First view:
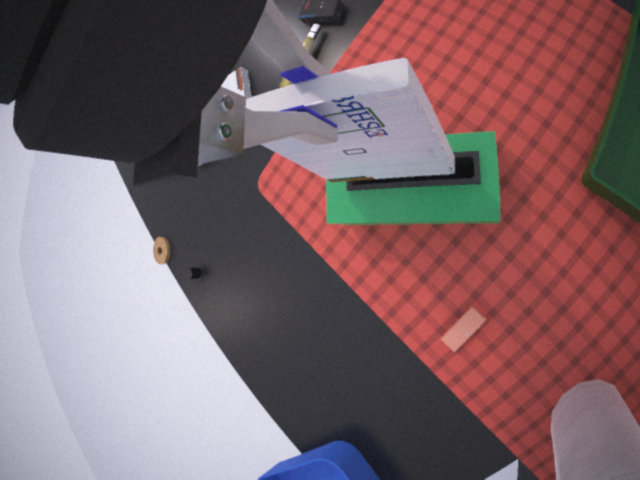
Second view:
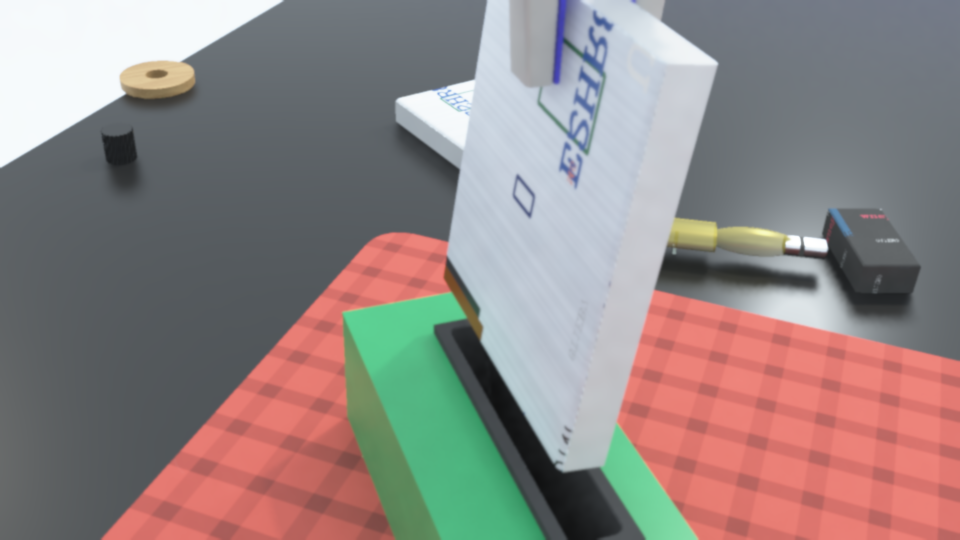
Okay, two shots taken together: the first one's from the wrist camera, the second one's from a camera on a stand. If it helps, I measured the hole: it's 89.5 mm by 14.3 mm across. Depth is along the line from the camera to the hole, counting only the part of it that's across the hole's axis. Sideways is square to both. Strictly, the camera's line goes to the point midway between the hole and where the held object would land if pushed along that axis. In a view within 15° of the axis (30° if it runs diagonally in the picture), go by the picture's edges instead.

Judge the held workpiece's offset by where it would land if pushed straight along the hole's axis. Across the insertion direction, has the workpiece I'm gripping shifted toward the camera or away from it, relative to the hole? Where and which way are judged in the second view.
It has shifted away from the camera.
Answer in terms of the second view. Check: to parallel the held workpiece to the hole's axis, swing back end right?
No
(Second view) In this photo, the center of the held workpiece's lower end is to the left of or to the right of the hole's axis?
Left
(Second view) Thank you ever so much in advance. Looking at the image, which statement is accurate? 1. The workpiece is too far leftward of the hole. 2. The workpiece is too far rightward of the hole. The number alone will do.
1
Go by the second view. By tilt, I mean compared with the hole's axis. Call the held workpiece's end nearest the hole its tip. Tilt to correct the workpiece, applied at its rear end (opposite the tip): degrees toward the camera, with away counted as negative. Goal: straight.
3°
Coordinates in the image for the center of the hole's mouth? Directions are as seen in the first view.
(409, 170)
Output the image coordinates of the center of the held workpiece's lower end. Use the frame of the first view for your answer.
(388, 168)
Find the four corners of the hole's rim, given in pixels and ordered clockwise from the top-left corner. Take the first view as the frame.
(350, 166), (473, 156), (474, 177), (350, 185)
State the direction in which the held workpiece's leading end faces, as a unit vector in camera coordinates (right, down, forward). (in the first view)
[0.51, 0.13, 0.85]
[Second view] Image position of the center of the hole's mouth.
(527, 418)
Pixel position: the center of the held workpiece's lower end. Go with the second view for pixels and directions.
(515, 360)
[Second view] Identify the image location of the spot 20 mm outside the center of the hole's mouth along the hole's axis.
(531, 361)
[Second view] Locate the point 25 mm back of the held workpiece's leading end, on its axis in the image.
(531, 283)
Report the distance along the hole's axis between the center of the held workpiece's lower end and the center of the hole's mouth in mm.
12 mm
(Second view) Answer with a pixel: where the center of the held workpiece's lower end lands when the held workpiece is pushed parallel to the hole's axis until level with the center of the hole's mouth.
(512, 393)
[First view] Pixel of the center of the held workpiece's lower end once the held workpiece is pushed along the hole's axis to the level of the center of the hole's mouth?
(394, 171)
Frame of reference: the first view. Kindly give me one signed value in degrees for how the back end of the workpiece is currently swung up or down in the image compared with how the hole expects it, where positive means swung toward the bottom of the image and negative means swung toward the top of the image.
-6°
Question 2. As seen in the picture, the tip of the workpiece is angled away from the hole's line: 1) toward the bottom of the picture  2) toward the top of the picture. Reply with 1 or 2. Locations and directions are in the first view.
1
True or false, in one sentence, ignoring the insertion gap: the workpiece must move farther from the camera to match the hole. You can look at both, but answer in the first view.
False, it must not move farther from the camera.
